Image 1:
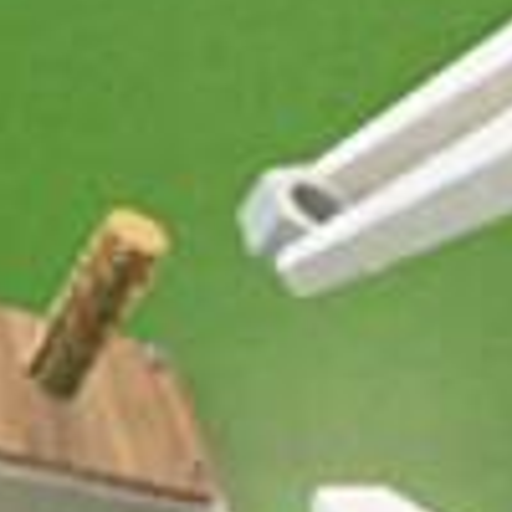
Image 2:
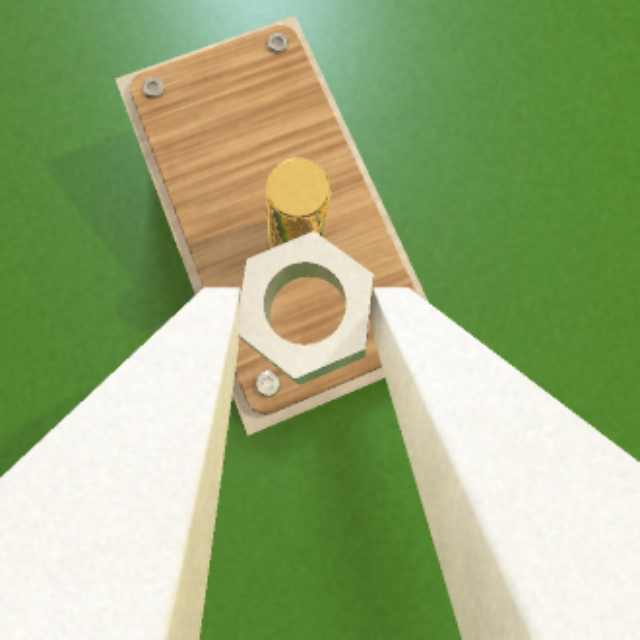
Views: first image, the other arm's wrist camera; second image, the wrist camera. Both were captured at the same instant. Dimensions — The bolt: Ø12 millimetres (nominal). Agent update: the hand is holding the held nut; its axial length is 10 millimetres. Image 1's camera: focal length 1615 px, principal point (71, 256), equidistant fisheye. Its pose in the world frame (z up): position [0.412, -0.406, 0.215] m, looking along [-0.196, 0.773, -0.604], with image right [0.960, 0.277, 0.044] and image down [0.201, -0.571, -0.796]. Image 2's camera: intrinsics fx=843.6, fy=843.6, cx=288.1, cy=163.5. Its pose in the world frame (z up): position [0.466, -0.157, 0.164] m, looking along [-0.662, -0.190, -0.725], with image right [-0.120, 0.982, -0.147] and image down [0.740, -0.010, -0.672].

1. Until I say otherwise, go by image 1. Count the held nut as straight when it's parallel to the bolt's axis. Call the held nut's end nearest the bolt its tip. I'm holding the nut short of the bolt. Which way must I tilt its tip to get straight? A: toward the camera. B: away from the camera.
A
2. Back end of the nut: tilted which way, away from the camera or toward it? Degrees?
Toward the camera, 5°
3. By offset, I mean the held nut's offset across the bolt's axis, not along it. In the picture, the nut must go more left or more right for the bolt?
More left
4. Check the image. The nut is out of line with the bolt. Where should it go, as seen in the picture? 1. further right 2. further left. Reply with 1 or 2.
2
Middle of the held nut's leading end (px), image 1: (290, 249)
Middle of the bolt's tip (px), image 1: (138, 230)
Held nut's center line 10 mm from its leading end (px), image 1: (319, 207)
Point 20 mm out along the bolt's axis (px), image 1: (193, 139)
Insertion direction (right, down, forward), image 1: [-0.44, 0.76, 0.48]
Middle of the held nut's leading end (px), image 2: (308, 314)
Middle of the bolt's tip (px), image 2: (298, 187)
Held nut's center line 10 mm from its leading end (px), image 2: (304, 303)
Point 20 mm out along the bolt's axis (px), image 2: (300, 146)
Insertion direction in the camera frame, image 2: [-0.01, 0.35, 0.94]
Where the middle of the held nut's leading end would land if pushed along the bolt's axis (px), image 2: (306, 324)
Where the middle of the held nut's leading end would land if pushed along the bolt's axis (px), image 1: (263, 291)
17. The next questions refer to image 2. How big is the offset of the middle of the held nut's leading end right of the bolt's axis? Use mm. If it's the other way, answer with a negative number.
+1
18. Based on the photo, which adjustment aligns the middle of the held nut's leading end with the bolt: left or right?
Left
